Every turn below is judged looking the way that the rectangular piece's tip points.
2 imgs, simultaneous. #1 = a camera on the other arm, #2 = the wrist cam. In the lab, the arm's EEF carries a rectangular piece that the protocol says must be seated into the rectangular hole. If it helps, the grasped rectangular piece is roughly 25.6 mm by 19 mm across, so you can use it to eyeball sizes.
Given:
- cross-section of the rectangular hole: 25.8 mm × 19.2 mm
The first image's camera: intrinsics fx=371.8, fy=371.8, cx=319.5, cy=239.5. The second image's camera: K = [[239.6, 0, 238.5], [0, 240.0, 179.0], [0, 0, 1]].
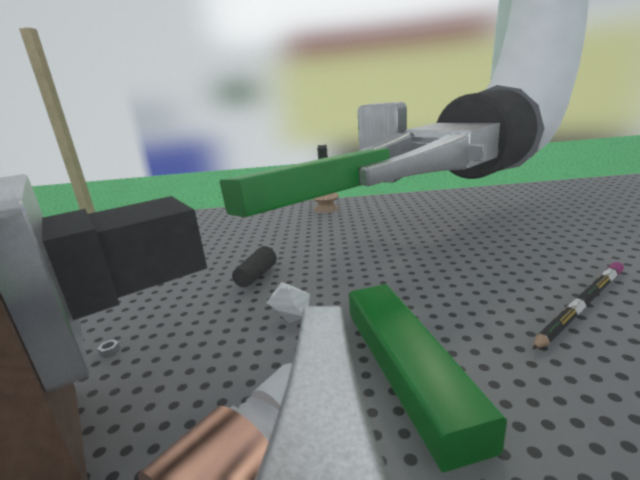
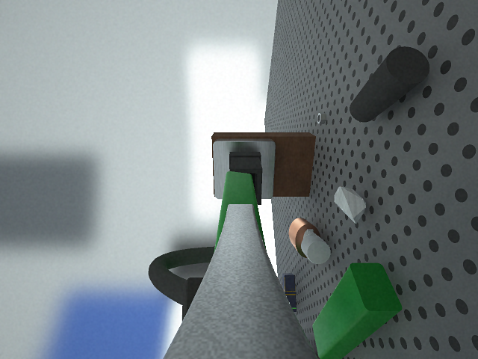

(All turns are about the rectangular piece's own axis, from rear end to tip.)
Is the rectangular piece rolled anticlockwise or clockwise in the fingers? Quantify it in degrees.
Clockwise, 7.3°
